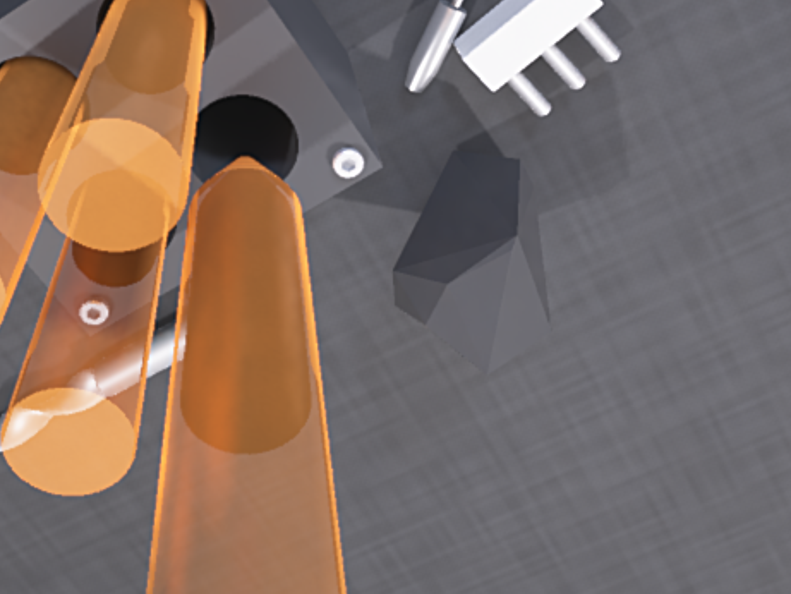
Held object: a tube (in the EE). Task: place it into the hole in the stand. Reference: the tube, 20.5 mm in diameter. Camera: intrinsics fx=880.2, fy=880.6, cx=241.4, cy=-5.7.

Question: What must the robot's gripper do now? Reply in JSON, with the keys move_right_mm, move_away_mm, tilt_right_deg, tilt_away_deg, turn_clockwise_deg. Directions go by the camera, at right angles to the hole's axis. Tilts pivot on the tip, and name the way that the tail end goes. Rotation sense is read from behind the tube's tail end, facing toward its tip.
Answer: {"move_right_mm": -0.6, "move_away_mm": 1.1, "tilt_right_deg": 0, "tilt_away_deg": 0, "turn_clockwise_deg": 0}
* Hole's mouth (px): [241, 146]
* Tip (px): [245, 168]
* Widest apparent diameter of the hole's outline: 114 px
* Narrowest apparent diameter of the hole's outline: 102 px
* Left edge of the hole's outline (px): [185, 146]
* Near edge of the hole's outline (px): [241, 94]
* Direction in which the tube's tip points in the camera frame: [0.00, -0.31, 0.95]
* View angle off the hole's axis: 28 degrees
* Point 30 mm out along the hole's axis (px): [241, 224]
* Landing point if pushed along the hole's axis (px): [244, 142]
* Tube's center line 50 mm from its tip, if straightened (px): [246, 337]
